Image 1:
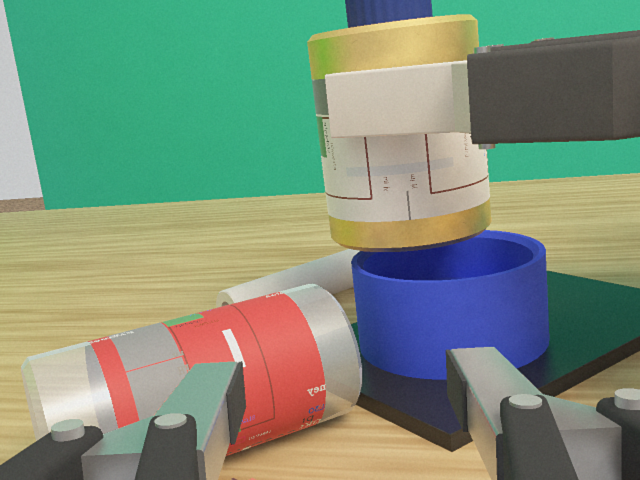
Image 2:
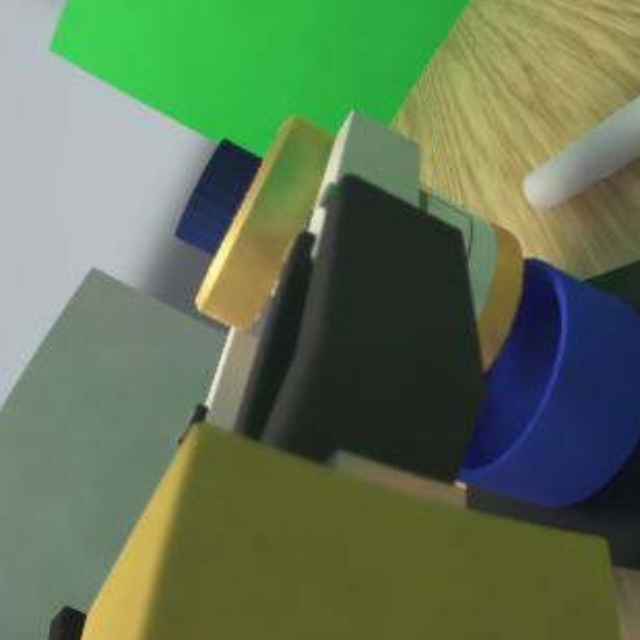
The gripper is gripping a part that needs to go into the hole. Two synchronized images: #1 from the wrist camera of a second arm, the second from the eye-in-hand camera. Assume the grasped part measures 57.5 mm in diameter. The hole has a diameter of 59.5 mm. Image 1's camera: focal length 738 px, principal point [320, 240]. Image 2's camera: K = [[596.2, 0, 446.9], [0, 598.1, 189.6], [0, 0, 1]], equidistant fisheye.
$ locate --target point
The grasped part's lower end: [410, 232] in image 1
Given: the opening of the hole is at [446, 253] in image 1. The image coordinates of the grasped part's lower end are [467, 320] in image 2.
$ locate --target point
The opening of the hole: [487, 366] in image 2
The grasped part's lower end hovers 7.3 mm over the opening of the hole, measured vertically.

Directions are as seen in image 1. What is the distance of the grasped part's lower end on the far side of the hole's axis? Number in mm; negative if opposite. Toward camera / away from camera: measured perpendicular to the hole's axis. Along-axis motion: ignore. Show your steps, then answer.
Image 1: leading end at [410, 232], hole at [446, 253]
Image 2: leading end at [467, 320], hole at [487, 366]
Let g be the gap along the axis, d the offset away from image 1's camera, and s the offset to the right in image 1
s ≈ -12.0 mm
In image 1 it looks 8.5 mm out along the axis: 0.96 g + 0.27 d + 0.01 s = 8.5
In image 2 it looks -10.2 mm across the axis (down is positive): -0.9 d + 0.43 s = -10.2
Solving: g = 7.4 mm, d = 5.6 mm
Answer: 5.6
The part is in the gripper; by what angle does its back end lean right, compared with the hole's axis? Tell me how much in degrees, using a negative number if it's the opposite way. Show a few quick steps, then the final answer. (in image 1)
Leading end at [410, 232]
50 mm back along its center line: [396, 92]
If it were straight, that would be at [398, 91]
The difference has a component of 1.7 px left
At about 2.91 px/mm, that's 1.7 / 2.91 = 0.6 mm
Its back end leans asin(0.6 / 50) = 1° that way, so its leading end points right
Answer: -1
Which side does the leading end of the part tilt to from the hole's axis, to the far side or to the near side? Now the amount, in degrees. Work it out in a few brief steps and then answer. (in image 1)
If it were straight, the part would be seen about 76° from end-on
It's seen about 77° from end-on
Its back end leans 77 - 76 = 1° to the far side, so its leading end points to the near side
Answer: near side, 1 degree
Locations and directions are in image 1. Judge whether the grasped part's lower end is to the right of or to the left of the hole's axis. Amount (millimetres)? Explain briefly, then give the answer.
Leading end at [410, 232], hole at [446, 253]
Gap along the axis ≈ 7.3 mm
Pushed straight in, it lands at [412, 251]
Its miss has a component of 33.7 px left
Scale that way ≈ 2.82 px/mm
Offset = 33.7 / 2.82 = 12.0 mm
Answer: left, 12.0 mm
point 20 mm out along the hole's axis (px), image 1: [441, 197]
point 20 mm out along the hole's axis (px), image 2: [427, 341]
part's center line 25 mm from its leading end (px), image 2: [393, 285]
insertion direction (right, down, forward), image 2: [0.84, 0.45, 0.31]
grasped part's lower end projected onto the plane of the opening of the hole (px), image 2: [487, 329]
